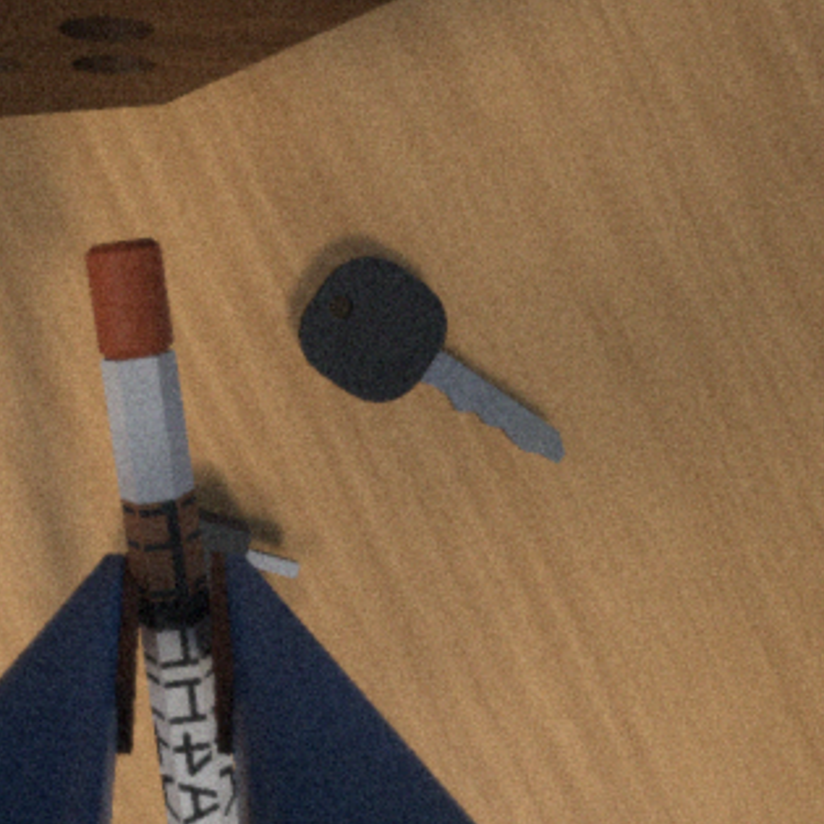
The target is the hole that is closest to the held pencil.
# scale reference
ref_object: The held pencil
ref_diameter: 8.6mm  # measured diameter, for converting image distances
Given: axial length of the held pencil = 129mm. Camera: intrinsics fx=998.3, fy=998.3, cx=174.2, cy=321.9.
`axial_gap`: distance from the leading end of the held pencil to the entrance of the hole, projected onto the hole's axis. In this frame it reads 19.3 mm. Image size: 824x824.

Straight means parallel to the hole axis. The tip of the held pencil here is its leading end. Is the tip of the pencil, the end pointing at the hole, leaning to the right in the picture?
No
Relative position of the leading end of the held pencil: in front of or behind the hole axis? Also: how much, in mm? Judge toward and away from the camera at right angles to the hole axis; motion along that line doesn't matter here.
Behind, 1.3 mm
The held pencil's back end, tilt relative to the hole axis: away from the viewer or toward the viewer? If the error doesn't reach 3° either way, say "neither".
Away
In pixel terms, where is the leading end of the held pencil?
(121, 241)
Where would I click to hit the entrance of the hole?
(113, 65)
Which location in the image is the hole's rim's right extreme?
(155, 65)
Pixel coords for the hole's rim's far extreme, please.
(113, 74)
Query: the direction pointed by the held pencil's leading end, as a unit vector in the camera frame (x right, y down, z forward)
[-0.14, -0.99, -0.10]
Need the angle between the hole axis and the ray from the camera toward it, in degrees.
77°
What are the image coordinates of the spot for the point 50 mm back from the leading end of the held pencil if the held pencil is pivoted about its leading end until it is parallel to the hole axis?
(122, 682)
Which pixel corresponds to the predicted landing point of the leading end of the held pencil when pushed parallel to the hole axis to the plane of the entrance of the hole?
(121, 67)
